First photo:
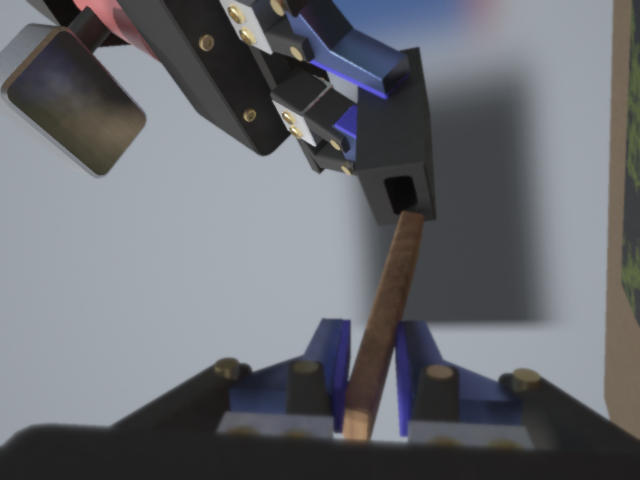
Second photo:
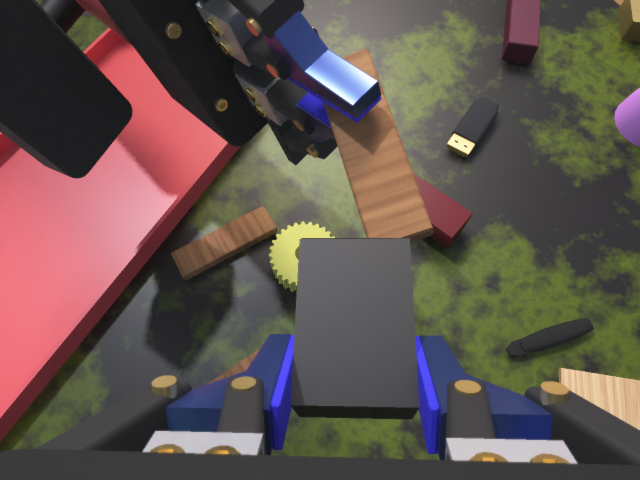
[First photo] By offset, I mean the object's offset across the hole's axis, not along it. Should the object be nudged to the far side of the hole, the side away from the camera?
No

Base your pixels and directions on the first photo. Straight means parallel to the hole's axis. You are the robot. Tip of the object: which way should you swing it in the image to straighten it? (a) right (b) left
b

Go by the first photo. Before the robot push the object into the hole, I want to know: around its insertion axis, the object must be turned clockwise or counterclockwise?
Counterclockwise

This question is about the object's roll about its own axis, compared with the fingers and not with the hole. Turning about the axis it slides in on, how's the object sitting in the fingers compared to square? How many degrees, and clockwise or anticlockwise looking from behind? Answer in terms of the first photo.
1.7 degrees clockwise

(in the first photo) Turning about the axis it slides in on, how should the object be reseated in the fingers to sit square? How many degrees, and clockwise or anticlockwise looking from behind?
1.7 degrees anticlockwise

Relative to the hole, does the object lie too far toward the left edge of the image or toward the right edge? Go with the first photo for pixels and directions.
It lies too far toward the right edge.

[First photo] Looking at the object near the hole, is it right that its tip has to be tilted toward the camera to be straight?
Yes
